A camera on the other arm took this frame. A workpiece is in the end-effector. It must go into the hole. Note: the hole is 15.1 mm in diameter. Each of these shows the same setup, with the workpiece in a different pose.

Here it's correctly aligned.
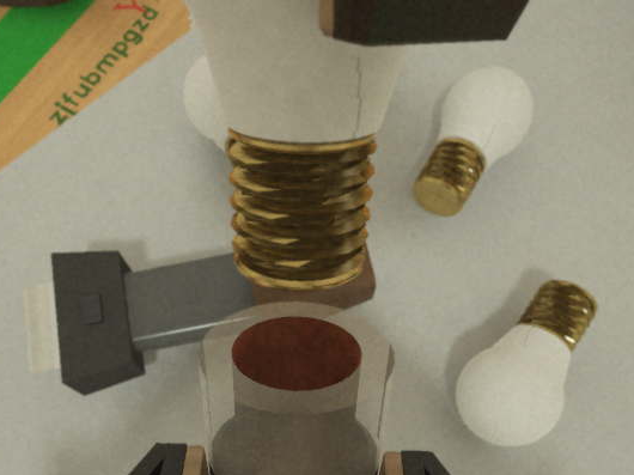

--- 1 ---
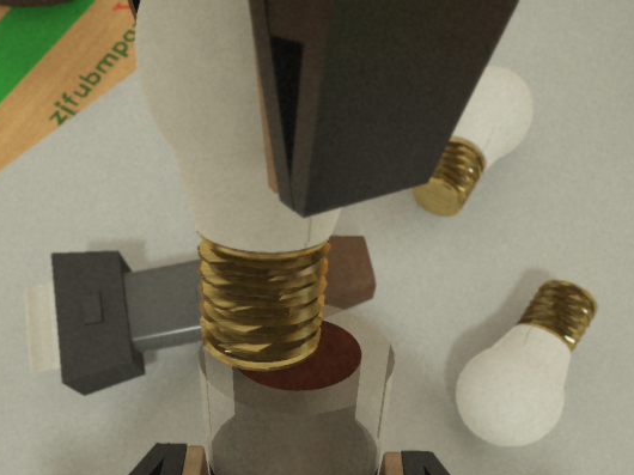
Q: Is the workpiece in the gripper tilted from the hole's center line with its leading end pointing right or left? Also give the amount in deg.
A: 2° left

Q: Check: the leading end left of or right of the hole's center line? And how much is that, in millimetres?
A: 4.1 mm left

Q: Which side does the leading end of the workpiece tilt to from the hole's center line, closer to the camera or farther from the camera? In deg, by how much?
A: 1° closer
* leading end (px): (261, 339)
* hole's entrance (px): (296, 350)
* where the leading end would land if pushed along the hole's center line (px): (261, 346)
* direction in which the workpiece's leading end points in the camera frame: [-0.06, 0.82, 0.57]

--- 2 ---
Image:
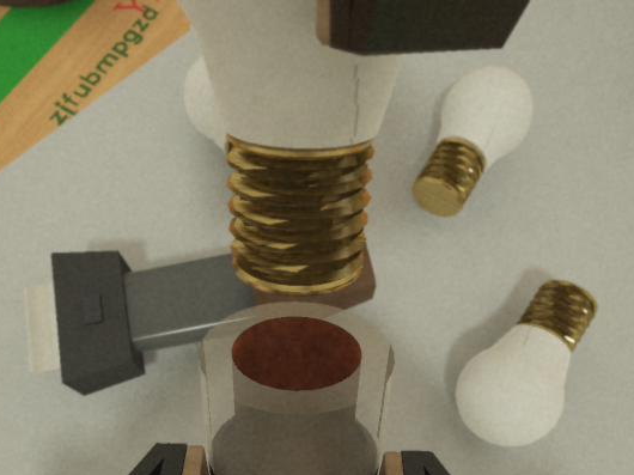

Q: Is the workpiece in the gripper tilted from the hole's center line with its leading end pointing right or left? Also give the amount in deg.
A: 0°

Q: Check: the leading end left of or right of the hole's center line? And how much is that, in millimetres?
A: 0.2 mm left

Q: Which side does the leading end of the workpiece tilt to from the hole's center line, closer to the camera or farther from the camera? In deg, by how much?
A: 0°
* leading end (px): (297, 266)
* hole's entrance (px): (296, 350)
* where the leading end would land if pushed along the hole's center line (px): (295, 350)
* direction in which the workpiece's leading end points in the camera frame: [-0.02, 0.81, 0.58]

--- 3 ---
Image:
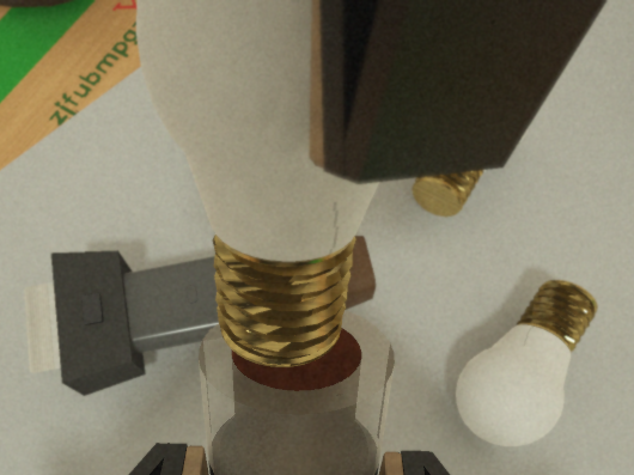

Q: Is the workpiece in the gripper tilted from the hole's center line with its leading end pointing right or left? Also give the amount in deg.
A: 2° left

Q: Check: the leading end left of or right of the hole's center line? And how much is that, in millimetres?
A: 1.9 mm left

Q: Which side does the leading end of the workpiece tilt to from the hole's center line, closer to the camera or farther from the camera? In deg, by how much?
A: 11° farther
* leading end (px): (280, 325)
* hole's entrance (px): (296, 350)
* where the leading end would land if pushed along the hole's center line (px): (280, 351)
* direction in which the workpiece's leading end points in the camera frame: [-0.05, 0.69, 0.72]

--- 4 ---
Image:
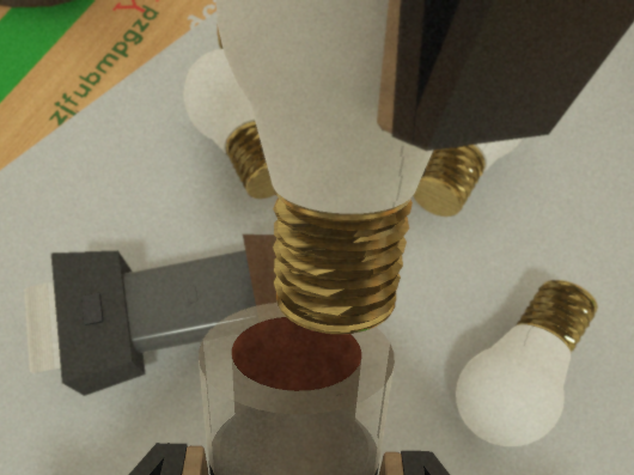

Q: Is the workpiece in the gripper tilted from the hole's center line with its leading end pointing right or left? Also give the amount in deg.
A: 0°

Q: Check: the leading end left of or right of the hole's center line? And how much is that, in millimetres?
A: 4.1 mm right

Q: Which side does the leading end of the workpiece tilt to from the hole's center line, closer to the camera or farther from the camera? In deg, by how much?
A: 5° farther
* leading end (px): (335, 300)
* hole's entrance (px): (296, 350)
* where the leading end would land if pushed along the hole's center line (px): (332, 340)
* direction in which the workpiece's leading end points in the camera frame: [-0.01, 0.76, 0.65]

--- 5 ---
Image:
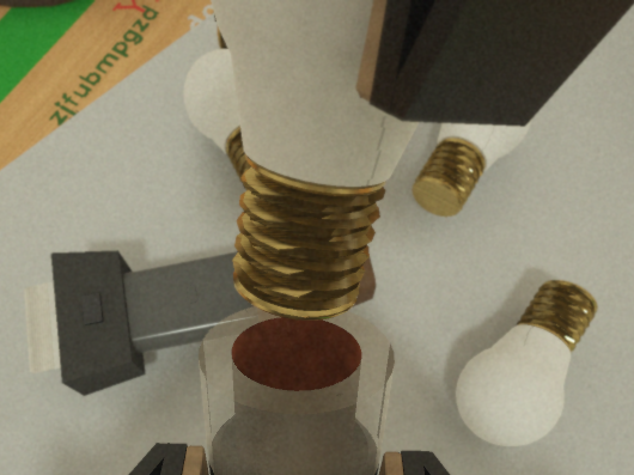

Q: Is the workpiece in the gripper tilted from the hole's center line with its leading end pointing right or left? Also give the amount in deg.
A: 8° left

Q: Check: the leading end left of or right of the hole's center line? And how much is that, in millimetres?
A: 0.4 mm left

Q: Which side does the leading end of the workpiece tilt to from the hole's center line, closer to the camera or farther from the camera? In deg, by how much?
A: 1° farther
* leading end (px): (294, 288)
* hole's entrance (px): (296, 350)
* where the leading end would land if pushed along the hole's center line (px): (293, 349)
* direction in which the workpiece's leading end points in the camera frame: [-0.16, 0.79, 0.59]

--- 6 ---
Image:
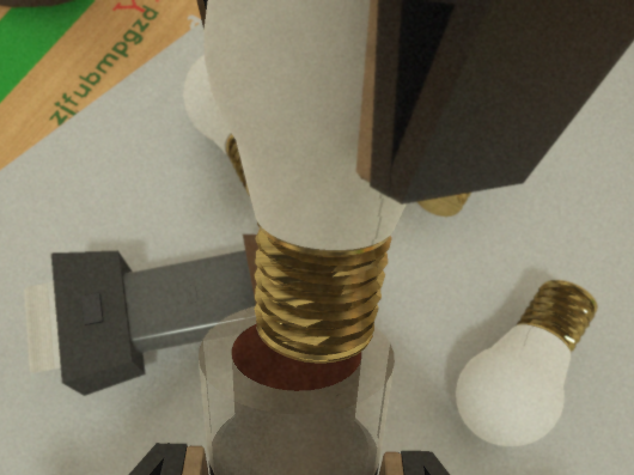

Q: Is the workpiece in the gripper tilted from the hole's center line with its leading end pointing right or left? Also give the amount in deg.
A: 2° left

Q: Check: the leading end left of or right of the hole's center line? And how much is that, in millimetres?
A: 1.9 mm right

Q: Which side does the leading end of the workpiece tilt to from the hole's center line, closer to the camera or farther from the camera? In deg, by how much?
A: 4° farther
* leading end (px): (314, 327)
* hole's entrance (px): (296, 350)
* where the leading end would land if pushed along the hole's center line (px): (313, 344)
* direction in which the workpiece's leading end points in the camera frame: [-0.06, 0.76, 0.64]

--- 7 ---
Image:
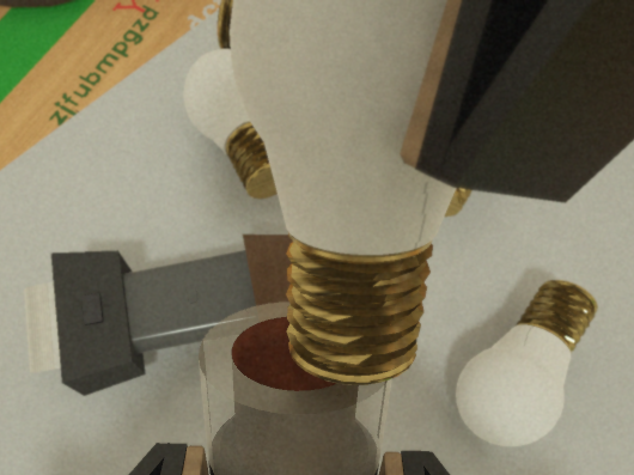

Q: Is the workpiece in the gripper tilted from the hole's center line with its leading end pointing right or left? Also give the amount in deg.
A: 1° right

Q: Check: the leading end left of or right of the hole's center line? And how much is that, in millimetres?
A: 6.1 mm right

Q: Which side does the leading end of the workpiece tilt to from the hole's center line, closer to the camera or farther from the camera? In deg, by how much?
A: 2° closer
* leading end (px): (351, 350)
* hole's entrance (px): (296, 350)
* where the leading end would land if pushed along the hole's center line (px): (349, 372)
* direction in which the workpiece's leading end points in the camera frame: [0.00, 0.83, 0.56]
